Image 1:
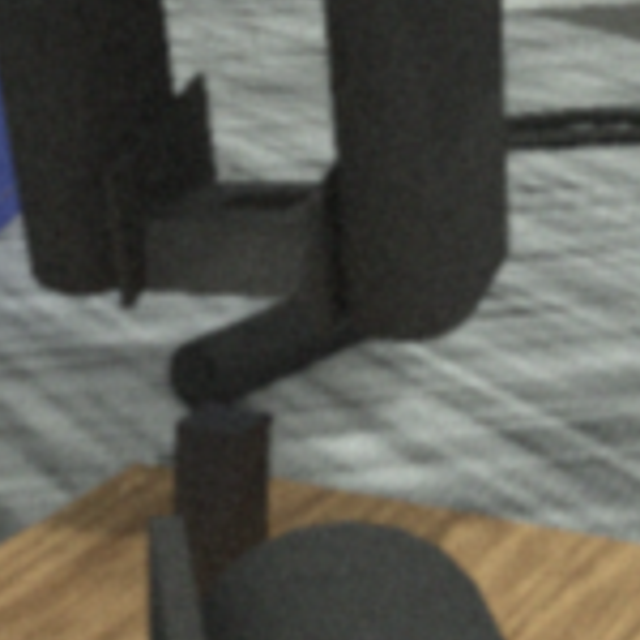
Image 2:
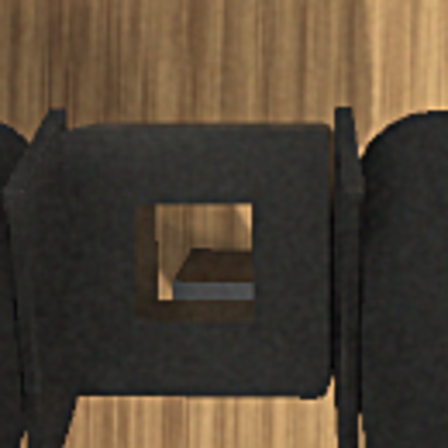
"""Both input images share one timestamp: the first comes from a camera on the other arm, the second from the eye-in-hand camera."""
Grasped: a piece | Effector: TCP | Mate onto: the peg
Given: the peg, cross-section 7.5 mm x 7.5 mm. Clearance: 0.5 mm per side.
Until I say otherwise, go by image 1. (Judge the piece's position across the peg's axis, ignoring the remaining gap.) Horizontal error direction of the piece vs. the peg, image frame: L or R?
R
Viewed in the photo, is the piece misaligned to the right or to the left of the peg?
Right
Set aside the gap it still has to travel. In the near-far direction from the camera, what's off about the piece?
It's too far from the camera.
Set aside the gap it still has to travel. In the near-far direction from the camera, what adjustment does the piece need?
Move it nearer the camera.
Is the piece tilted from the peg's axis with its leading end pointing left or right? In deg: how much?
5° right
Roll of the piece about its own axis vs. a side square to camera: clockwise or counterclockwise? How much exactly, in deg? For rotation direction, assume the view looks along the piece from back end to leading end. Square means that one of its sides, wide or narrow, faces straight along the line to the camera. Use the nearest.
24° clockwise
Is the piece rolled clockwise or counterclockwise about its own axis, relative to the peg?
counterclockwise
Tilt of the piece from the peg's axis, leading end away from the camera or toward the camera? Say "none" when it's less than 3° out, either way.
none
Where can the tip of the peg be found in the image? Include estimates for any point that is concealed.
(223, 417)
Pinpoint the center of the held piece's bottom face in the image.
(268, 274)
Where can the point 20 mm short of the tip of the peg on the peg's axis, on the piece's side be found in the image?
(229, 223)
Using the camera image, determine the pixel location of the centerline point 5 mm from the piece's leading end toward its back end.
(265, 226)
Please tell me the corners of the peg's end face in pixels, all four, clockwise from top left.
(174, 421), (206, 402), (272, 413), (241, 433)
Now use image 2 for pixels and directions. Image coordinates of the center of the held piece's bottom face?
(210, 245)
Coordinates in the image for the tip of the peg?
(213, 324)
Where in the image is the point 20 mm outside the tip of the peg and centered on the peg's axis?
(195, 382)
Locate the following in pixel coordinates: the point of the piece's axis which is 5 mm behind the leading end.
(200, 257)
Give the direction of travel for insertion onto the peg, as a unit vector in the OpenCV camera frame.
[-0.02, -0.02, 1.00]
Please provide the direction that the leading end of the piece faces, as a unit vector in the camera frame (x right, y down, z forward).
[0.07, -0.04, 1.00]
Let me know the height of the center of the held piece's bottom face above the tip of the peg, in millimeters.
13.0
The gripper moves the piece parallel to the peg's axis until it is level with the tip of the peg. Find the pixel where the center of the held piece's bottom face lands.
(220, 224)
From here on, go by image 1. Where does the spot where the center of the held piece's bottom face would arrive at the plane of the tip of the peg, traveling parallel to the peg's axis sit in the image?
(264, 395)
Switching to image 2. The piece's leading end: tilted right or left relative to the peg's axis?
right
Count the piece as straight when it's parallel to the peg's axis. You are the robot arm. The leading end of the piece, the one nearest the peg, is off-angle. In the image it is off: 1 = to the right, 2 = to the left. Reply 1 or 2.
1
